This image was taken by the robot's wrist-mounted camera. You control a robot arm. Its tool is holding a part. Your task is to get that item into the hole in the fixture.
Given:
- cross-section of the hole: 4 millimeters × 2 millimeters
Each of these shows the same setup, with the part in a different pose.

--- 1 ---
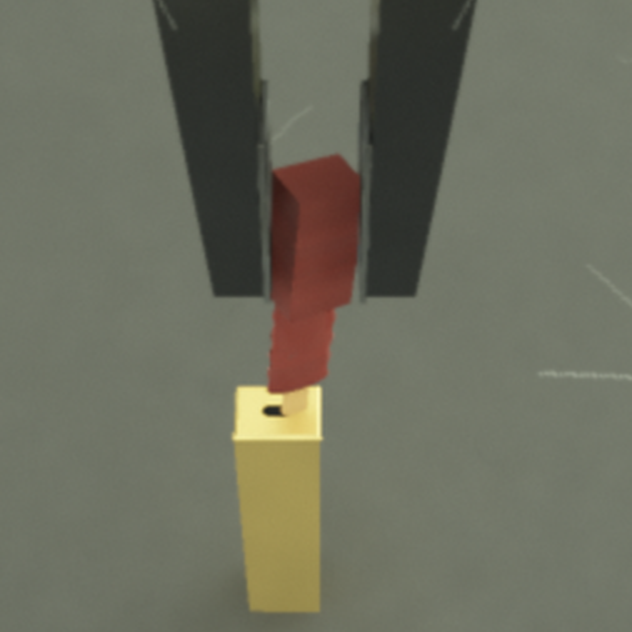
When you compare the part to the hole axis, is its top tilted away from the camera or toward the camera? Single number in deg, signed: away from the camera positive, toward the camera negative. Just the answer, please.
-0.3
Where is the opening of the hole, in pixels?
(277, 410)
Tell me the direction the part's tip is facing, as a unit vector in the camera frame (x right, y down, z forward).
[-0.09, 0.60, 0.79]

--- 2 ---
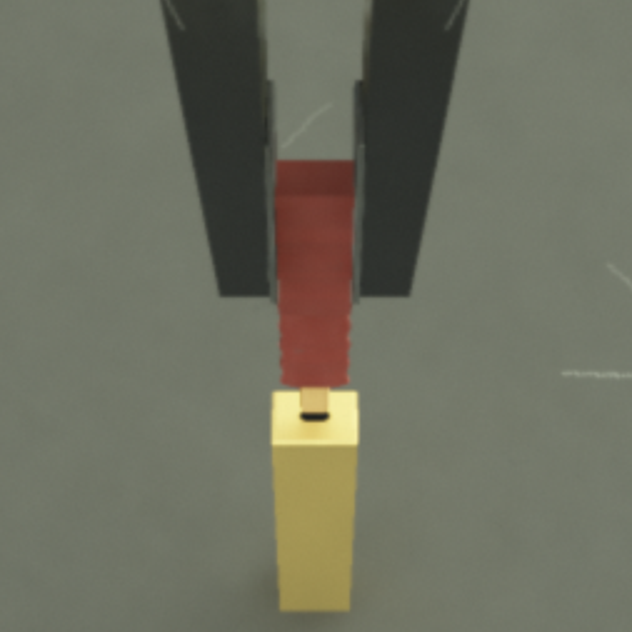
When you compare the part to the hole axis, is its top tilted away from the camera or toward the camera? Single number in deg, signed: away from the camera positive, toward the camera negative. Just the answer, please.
0.0
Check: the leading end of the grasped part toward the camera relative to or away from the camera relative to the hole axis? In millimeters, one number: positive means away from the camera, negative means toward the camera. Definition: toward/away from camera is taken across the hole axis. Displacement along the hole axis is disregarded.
0
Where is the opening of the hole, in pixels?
(314, 415)
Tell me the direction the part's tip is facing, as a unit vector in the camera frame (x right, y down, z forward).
[0.00, 0.60, 0.80]

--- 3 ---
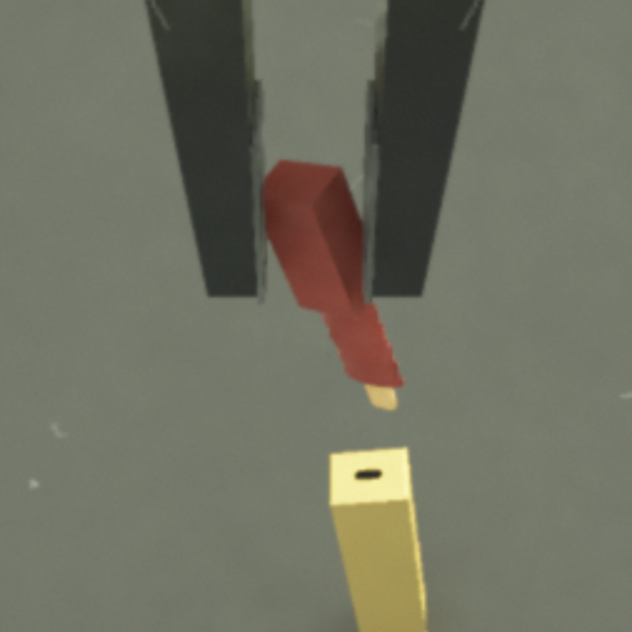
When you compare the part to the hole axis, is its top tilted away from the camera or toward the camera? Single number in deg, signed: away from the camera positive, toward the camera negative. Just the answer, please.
1.1
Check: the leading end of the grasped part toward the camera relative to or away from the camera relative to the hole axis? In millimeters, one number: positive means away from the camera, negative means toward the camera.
-2
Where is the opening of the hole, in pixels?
(368, 474)
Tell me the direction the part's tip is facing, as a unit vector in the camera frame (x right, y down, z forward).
[0.30, 0.58, 0.76]

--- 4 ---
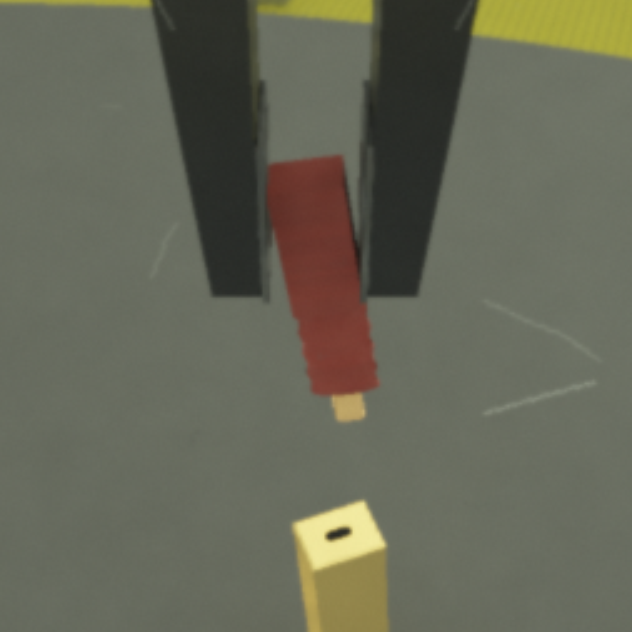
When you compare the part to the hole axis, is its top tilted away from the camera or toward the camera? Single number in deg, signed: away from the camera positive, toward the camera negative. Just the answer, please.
2.3
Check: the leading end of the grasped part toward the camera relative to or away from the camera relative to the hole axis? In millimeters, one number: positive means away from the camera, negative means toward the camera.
1
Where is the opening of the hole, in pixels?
(338, 533)
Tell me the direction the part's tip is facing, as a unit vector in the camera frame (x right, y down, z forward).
[0.15, 0.64, 0.75]

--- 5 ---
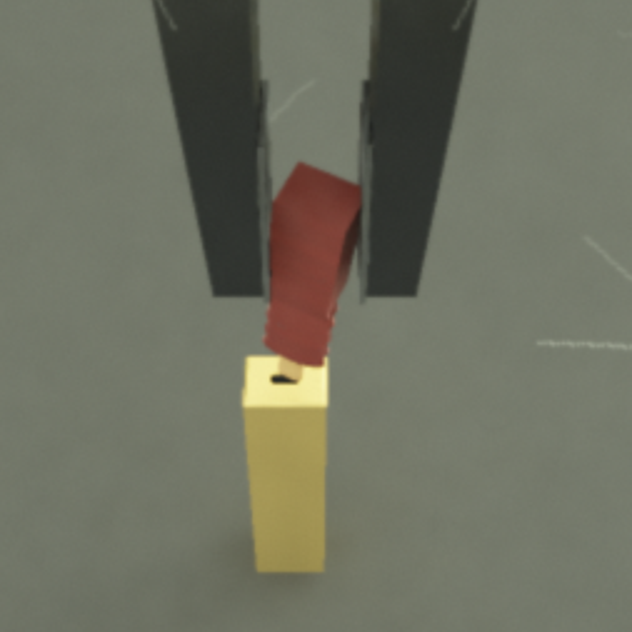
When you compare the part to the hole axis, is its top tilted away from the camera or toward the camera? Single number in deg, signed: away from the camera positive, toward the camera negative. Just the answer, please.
-11.8
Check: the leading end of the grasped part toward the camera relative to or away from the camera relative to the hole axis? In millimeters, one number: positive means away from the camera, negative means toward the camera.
-1
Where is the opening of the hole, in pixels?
(285, 379)
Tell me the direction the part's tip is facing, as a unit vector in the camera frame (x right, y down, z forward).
[-0.11, 0.41, 0.91]

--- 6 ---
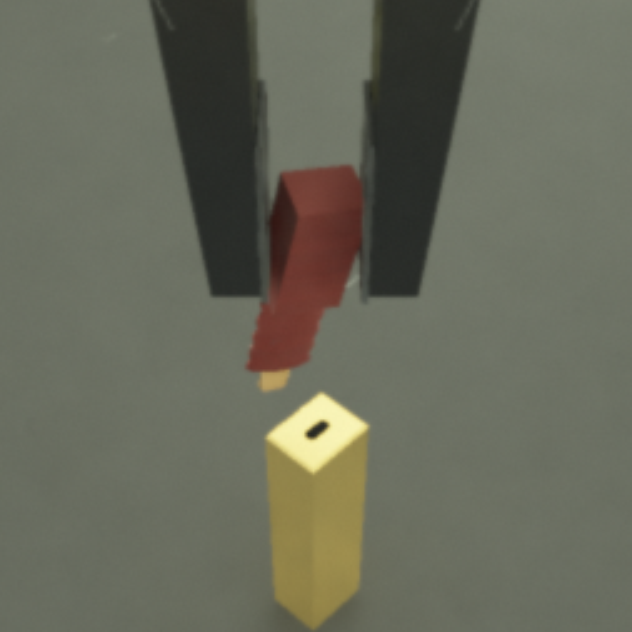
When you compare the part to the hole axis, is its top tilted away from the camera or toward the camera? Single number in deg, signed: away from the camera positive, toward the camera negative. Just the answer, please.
-8.2
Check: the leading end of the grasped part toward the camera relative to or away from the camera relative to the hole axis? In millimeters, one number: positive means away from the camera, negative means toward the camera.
1
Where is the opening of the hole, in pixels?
(317, 430)
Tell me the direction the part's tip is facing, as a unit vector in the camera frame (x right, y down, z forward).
[-0.18, 0.47, 0.86]

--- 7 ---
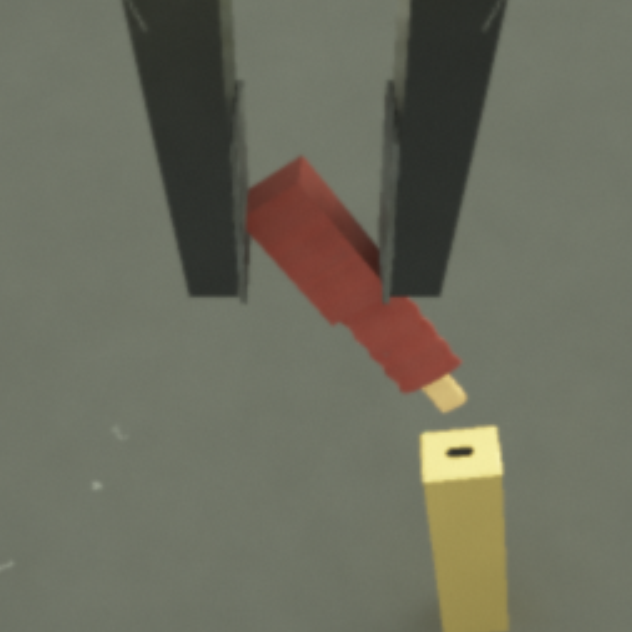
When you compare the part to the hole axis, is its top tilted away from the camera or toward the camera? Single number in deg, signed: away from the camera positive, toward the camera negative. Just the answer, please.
7.2
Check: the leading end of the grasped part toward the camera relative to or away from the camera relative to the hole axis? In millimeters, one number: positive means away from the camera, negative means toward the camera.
-7
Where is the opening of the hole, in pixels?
(459, 452)
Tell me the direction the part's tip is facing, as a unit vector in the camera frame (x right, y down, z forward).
[0.60, 0.59, 0.54]

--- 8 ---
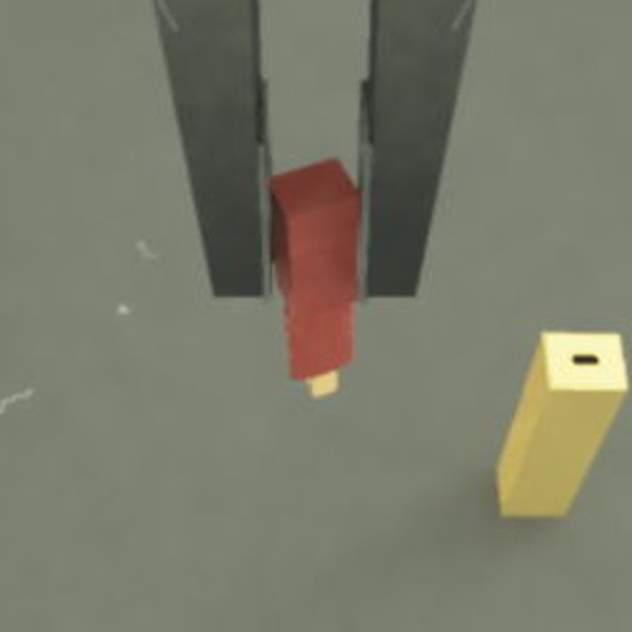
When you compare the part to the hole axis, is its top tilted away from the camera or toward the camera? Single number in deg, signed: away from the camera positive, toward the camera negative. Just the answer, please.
4.0
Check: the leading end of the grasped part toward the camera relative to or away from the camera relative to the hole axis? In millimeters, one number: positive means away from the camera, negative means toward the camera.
-14
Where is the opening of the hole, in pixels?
(585, 359)
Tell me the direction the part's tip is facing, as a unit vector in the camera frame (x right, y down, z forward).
[0.04, 0.50, 0.87]
